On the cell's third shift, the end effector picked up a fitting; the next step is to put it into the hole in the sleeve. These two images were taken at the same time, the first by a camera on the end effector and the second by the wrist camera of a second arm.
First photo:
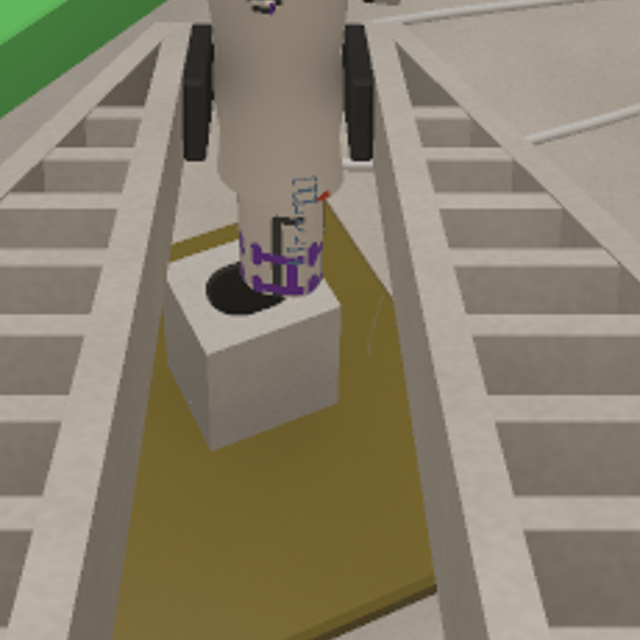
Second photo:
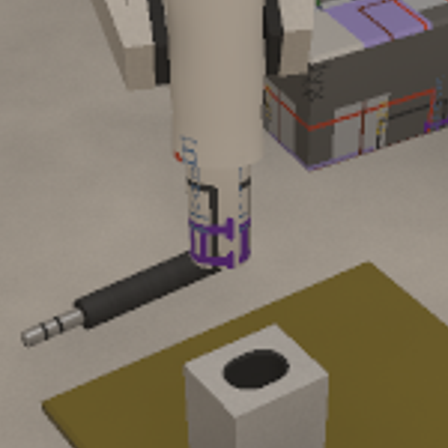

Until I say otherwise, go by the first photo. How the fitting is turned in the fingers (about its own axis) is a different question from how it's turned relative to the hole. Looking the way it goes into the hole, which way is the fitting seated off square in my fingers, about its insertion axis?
Clockwise
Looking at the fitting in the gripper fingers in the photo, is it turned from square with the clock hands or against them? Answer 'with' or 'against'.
with
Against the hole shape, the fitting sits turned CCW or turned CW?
CW
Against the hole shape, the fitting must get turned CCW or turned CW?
CCW
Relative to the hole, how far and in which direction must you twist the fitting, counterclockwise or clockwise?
Twist it 39° counterclockwise.
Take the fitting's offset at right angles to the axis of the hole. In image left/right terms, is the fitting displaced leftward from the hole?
No
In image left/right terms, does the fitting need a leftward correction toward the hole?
Yes
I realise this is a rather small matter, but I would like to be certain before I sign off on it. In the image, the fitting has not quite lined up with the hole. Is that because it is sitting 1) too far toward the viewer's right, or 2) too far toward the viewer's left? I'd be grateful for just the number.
1
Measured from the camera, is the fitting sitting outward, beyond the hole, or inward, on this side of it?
Inward
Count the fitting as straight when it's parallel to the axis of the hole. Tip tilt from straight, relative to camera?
2° away from the camera.
